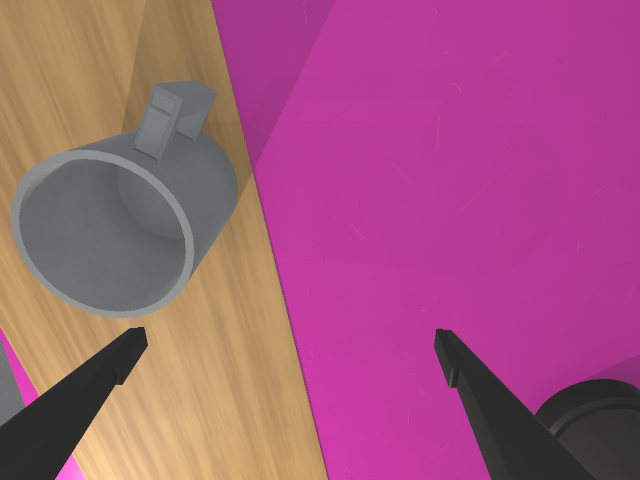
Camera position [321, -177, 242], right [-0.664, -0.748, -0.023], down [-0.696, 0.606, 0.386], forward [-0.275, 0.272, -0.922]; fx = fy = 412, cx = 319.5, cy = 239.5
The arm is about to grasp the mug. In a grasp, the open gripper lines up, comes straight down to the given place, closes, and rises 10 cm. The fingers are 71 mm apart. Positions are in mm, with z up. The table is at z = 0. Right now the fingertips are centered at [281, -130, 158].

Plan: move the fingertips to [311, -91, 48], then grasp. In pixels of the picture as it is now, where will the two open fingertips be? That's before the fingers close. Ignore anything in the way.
[141, 207] and [283, 206]

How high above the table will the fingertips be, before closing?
48 mm

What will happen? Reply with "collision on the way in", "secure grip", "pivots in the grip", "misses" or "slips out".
secure grip

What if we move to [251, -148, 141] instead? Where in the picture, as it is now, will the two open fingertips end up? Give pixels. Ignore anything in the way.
[290, 332] and [533, 333]

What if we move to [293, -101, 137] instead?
[85, 321] and [316, 322]
